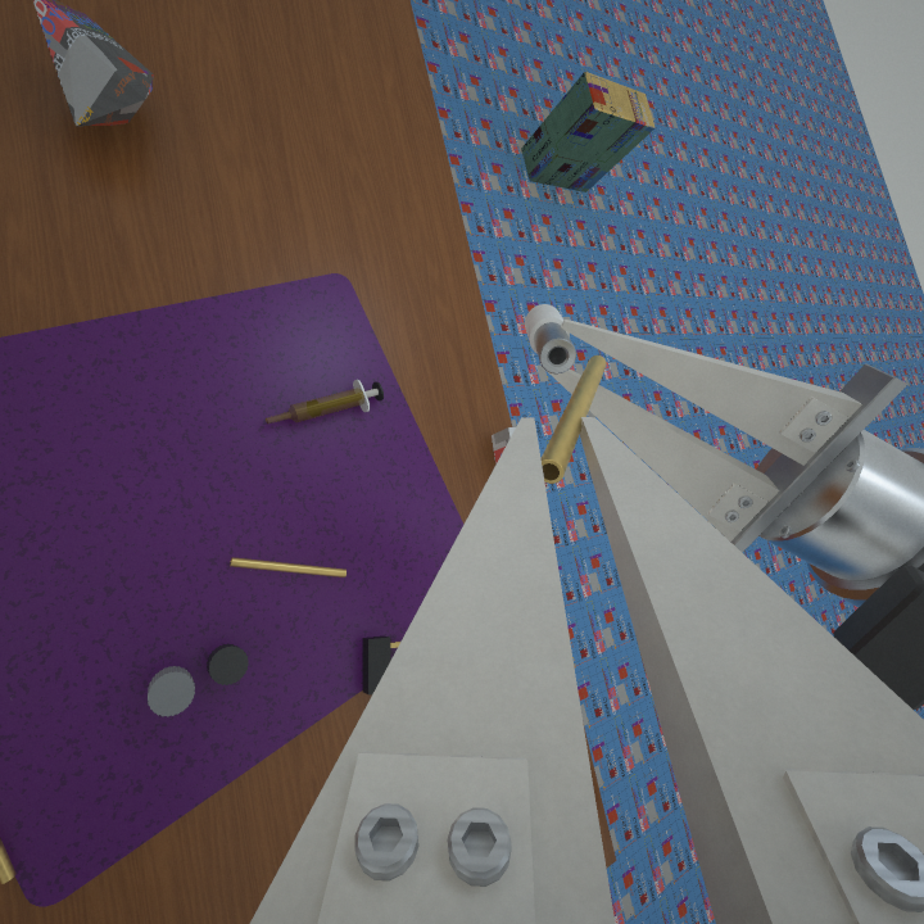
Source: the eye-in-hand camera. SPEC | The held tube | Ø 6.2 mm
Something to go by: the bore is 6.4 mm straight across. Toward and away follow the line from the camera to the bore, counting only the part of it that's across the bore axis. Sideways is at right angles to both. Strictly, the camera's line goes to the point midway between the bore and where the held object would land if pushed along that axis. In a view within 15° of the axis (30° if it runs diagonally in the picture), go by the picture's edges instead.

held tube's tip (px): [597, 363]
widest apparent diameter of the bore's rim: 18 px
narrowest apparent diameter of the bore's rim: 17 px
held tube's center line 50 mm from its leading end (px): [572, 421]
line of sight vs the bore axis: 19°
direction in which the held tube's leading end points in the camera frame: [0.35, -0.46, 0.82]
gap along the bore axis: 9.6 mm
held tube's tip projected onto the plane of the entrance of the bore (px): [591, 355]
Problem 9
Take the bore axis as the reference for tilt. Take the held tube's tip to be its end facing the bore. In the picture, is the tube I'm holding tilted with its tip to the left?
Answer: No
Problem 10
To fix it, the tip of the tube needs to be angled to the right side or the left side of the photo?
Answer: It needs to be angled to the left side.
